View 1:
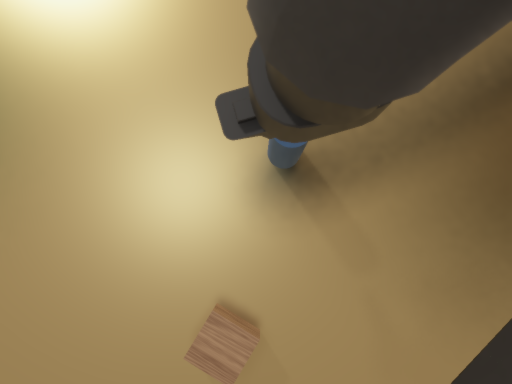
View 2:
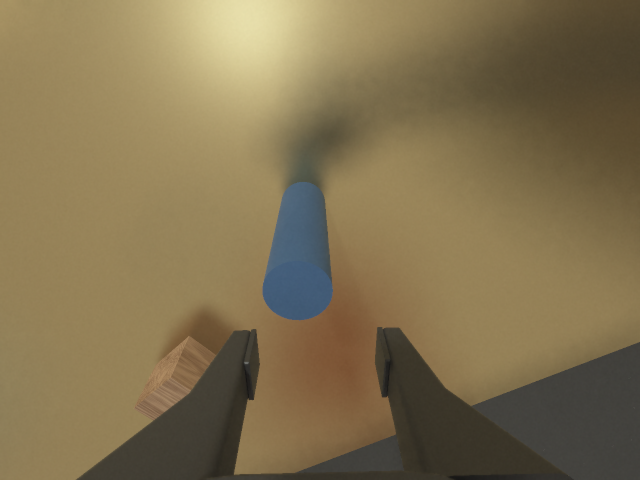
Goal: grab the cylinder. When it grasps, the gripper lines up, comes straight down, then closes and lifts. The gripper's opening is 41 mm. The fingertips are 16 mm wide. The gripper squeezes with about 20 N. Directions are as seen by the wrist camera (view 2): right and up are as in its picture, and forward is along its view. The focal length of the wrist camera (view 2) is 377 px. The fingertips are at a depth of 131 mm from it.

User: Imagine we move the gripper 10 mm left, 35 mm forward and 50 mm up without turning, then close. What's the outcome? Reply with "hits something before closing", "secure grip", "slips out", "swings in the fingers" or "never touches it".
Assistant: never touches it
